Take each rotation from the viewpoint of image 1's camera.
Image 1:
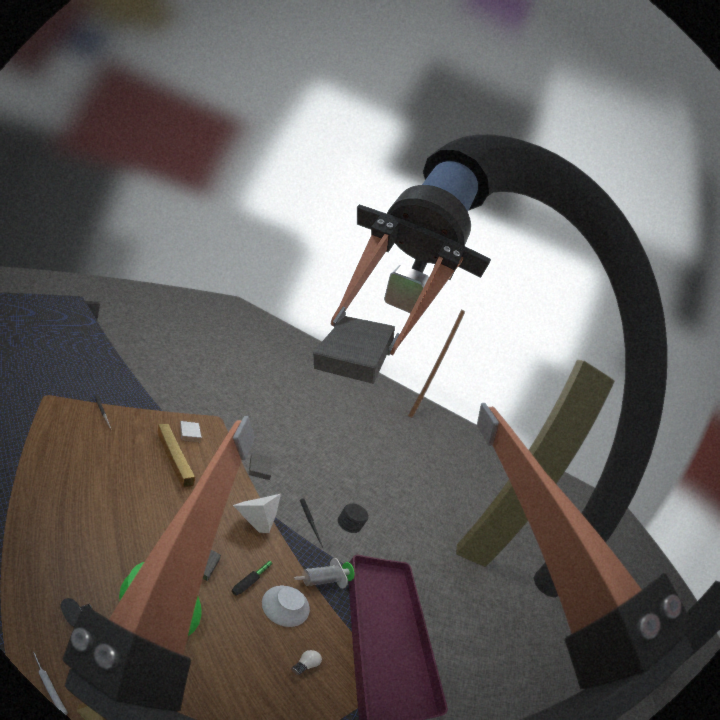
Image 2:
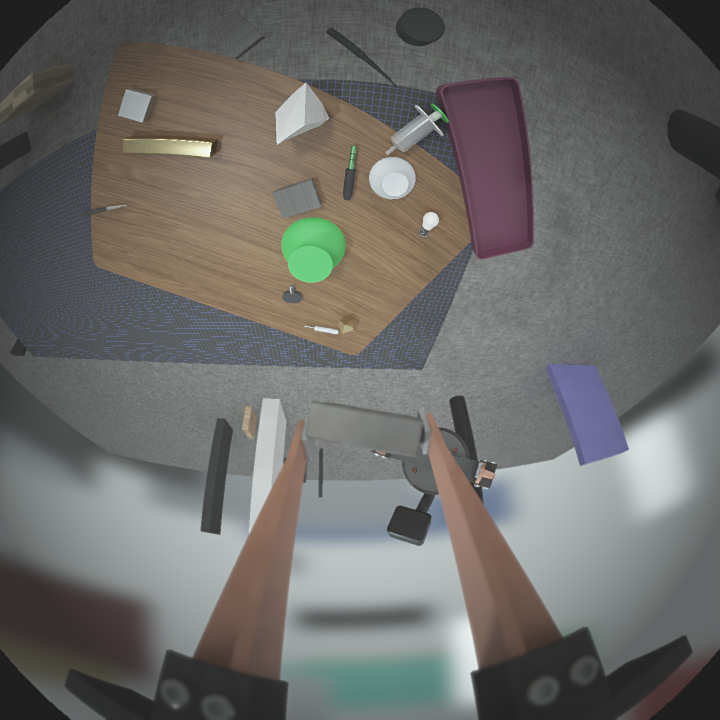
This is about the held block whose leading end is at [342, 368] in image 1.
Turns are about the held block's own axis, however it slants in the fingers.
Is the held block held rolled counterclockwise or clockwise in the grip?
Counterclockwise
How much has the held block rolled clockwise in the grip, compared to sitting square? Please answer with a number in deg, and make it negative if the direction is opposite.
-13
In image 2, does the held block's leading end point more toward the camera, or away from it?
Away
